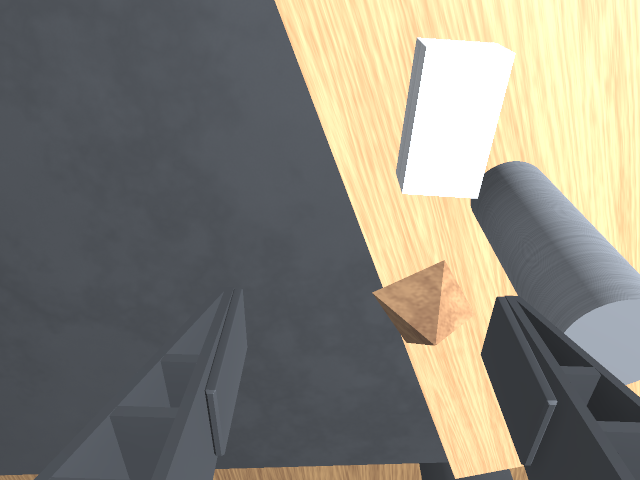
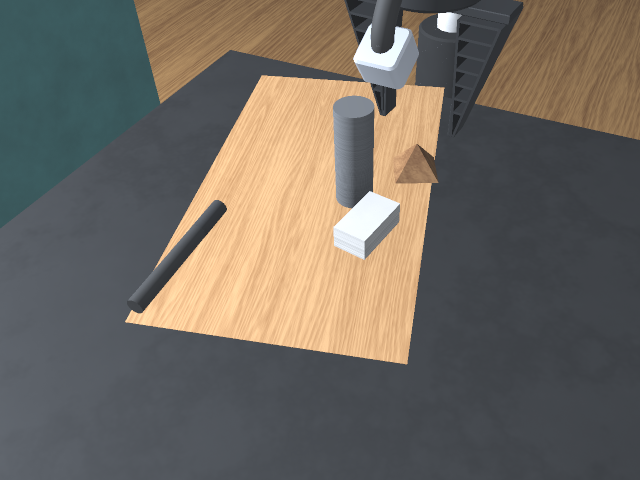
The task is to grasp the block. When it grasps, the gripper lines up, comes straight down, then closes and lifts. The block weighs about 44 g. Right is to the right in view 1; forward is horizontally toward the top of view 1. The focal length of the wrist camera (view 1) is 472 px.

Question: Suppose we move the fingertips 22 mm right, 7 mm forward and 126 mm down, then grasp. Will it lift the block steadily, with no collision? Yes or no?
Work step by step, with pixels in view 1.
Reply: Open fingertips: (339, 115) and (460, 119)
Their height above the table: 9 mm
Way in: a finger hits the block at (465, 148).
Answer: No
